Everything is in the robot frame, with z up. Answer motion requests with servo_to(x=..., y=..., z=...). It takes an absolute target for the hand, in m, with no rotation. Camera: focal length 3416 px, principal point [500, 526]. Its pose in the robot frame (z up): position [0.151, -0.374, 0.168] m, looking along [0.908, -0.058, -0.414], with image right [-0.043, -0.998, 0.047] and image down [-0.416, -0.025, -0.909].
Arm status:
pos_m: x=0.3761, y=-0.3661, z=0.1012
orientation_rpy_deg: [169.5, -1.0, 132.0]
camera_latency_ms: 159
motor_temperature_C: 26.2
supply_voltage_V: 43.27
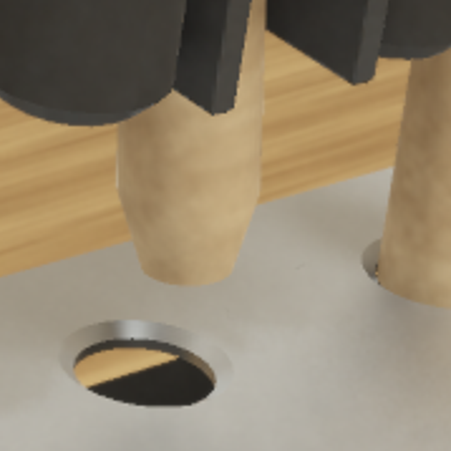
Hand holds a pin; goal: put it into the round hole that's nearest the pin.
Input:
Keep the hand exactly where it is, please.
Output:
servo_to(x=0.3761, y=-0.3661, z=0.1012)
